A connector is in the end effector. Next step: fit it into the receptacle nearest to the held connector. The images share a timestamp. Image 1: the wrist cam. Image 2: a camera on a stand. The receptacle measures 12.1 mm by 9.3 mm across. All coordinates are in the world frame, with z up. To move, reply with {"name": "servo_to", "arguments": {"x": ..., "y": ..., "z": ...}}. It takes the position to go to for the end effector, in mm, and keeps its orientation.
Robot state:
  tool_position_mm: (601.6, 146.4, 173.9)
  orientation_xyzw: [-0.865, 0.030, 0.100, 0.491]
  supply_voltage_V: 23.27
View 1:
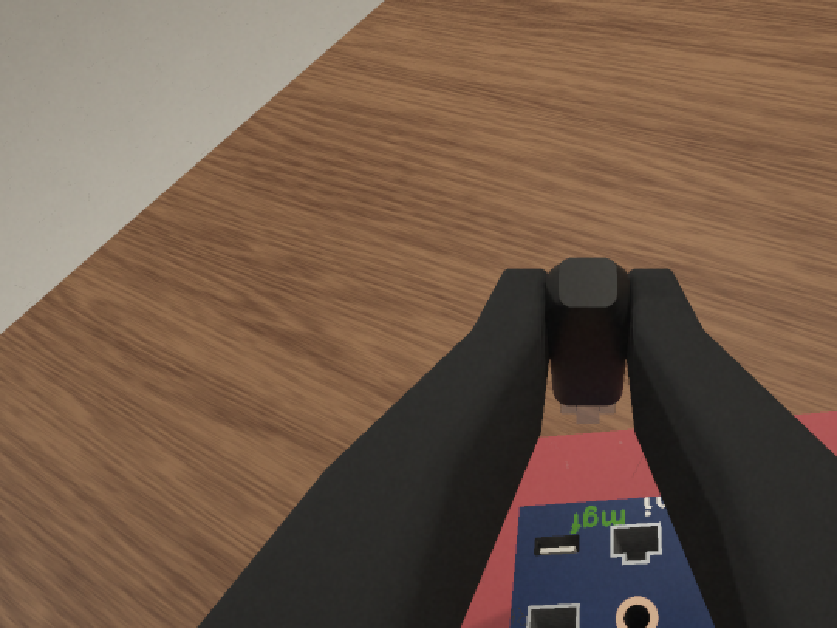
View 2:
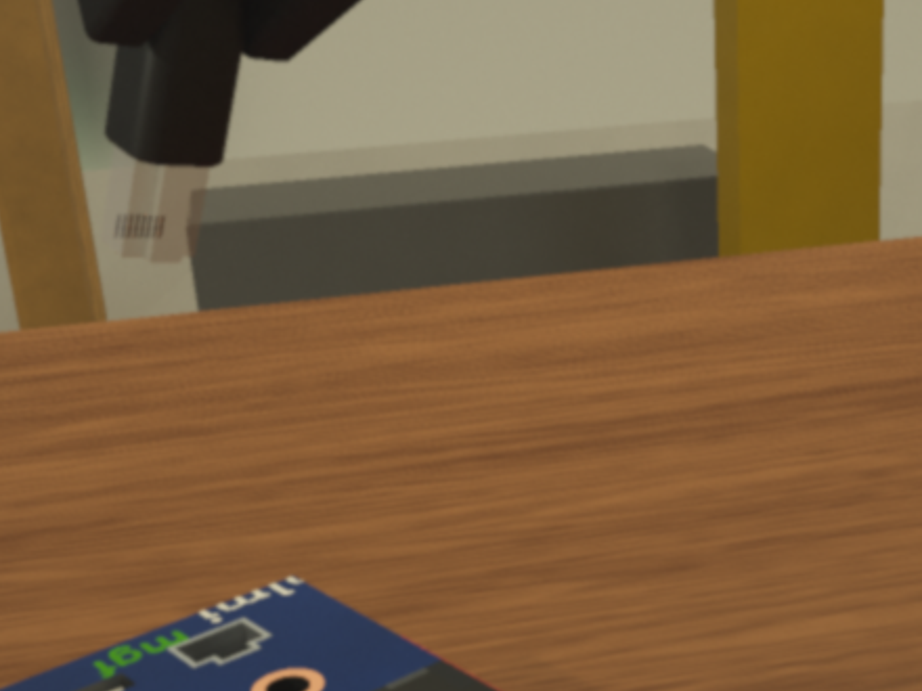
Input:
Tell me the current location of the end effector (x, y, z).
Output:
(601.6, 146.4, 173.9)
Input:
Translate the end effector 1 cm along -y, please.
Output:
{"name": "servo_to", "arguments": {"x": 601.6, "y": 136.4, "z": 173.9}}
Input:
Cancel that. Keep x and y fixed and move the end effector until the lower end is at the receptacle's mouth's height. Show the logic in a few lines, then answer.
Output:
Now at (601.6, 146.4, 173.9)
Move by (0.0, 0.0, -64.2)
x: 601.6 + 0.0 = 601.6
y: 146.4 + 0.0 = 146.4
z: 173.9 - 64.2 = 109.7
=> {"name": "servo_to", "arguments": {"x": 601.6, "y": 146.4, "z": 109.7}}
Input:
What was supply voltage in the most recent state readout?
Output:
23.27 V
